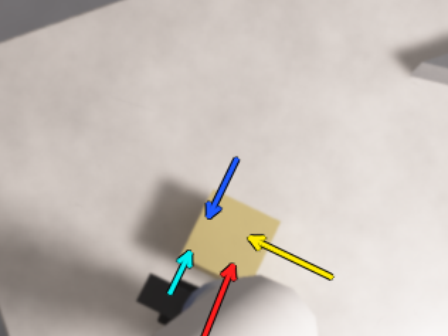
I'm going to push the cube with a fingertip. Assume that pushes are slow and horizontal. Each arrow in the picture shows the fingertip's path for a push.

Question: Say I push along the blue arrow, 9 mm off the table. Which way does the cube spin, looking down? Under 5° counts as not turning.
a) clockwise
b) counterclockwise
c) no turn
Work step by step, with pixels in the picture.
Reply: The push goes from (236, 159) to (208, 216).
In the picture, it goes mostly down.
The center of mass is at (228, 242).
The push's line passes left of the center of mass.
Pushing down, left of the center of mass, turns it counterclockwise.
Answer: b
